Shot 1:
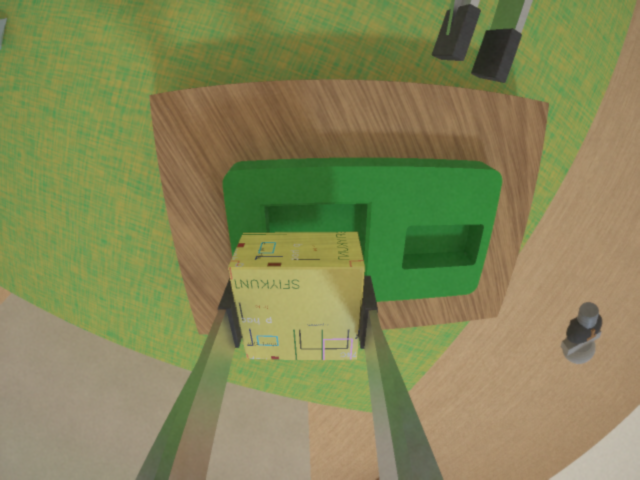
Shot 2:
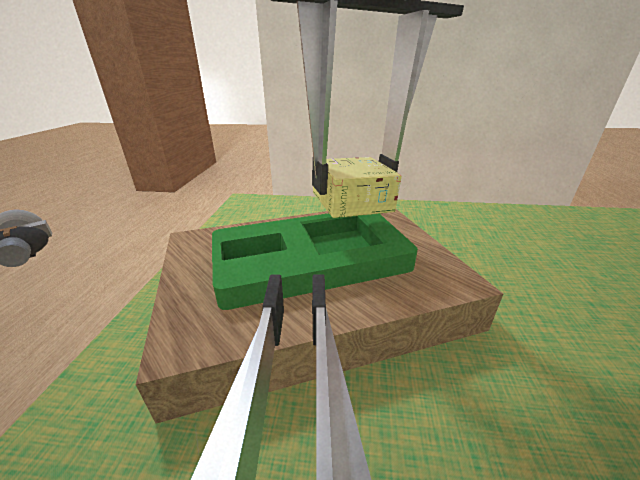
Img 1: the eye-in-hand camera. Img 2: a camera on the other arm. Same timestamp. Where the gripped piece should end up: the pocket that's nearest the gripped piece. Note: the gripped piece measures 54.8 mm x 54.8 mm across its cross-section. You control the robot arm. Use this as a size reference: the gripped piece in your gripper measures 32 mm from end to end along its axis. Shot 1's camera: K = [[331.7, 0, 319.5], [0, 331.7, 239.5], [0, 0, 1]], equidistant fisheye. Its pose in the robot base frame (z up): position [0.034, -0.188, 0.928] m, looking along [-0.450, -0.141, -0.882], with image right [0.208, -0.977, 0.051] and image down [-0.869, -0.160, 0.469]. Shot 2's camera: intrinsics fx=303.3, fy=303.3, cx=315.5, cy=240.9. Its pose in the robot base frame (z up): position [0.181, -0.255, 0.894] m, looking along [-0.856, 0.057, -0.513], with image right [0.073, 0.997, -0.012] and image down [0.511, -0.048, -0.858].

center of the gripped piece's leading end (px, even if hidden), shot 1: (301, 279)
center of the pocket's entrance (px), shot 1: (316, 251)
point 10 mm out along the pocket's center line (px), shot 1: (317, 260)
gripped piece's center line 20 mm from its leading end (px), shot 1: (299, 303)
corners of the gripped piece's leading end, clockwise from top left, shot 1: (244, 233), (355, 232), (351, 317), (256, 317)
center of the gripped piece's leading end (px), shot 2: (351, 202)
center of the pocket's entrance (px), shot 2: (341, 231)
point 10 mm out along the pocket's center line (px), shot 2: (341, 221)
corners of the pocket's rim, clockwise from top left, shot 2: (302, 222), (357, 214), (384, 242), (320, 253)
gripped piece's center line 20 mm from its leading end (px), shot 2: (353, 180)
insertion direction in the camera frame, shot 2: [0.01, 0.86, 0.51]
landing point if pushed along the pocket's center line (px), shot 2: (350, 230)
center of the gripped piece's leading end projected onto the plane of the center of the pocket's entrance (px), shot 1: (301, 252)

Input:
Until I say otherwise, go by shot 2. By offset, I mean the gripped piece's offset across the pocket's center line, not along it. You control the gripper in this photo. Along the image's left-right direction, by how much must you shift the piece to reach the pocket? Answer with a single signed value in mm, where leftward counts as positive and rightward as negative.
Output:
+8.3 mm

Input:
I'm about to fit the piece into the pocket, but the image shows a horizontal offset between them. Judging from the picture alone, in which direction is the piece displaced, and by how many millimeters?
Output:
Right, 8.3 mm.

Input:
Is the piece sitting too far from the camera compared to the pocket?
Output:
Yes

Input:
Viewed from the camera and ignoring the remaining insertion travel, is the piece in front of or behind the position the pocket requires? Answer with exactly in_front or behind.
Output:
behind

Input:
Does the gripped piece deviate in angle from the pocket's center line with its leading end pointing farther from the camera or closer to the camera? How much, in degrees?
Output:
1° closer

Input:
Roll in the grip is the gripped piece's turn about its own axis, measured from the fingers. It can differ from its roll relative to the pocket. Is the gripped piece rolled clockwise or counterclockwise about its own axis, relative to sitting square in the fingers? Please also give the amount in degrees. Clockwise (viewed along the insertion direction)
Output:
0°

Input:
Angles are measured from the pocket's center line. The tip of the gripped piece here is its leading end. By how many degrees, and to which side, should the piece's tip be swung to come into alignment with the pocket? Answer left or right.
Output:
3 degrees, right

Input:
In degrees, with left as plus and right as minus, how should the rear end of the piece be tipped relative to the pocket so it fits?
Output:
+3°

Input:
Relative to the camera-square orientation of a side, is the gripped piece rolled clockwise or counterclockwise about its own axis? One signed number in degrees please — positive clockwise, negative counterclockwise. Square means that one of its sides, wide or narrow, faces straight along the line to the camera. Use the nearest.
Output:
-25
